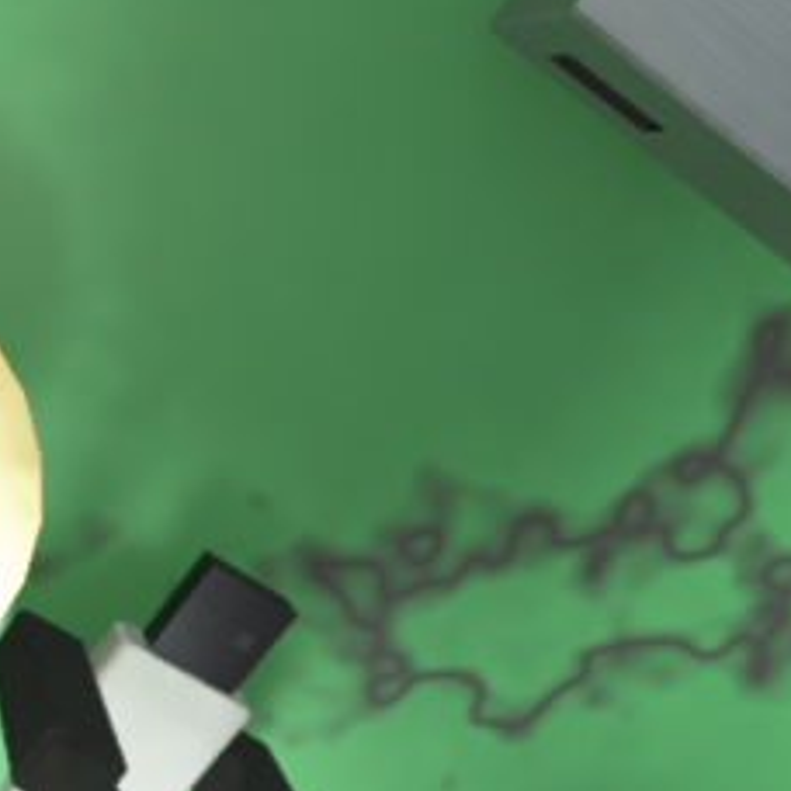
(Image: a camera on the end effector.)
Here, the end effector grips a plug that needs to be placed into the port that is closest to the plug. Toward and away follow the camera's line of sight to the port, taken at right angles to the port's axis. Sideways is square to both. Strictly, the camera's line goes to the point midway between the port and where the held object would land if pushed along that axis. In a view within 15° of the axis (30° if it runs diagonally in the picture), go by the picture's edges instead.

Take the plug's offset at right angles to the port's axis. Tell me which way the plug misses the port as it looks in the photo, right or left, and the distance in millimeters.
Right, 2 millimeters
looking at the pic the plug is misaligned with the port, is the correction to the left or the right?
to the left
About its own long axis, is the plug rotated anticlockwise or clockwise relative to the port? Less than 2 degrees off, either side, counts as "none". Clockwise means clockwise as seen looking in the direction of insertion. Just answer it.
clockwise
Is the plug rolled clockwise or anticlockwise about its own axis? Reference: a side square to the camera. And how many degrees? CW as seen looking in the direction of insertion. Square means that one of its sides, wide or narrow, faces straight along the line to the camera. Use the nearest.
27.1 degrees clockwise
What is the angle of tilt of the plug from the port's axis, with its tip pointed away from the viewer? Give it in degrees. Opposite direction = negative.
0.0
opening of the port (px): [607, 94]
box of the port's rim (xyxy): [546, 53, 668, 132]
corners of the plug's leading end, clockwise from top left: [204, 548], [287, 598], [300, 615], [215, 563]
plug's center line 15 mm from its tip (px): [169, 685]
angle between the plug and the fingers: 90.0 degrees
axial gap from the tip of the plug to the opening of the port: 55 mm
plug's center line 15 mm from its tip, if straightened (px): [169, 685]
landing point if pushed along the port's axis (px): [631, 104]
